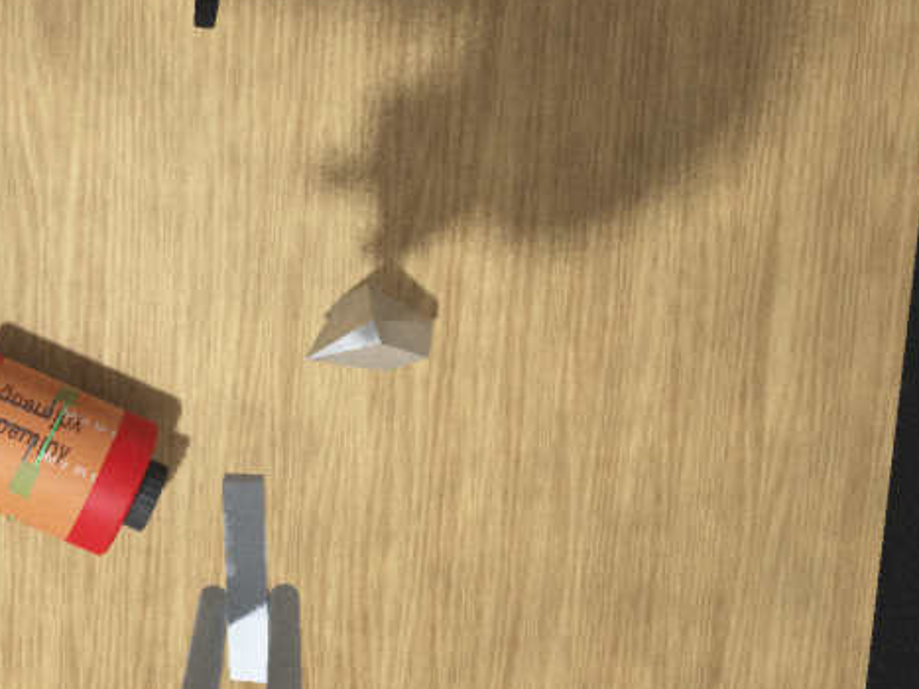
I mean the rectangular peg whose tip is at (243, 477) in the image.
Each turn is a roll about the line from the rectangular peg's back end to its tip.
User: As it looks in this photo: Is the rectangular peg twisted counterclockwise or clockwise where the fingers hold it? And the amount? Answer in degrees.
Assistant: clockwise, 8 degrees
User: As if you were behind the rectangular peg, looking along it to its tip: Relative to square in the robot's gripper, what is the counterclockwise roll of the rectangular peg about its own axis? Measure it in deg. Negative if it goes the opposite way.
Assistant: 8
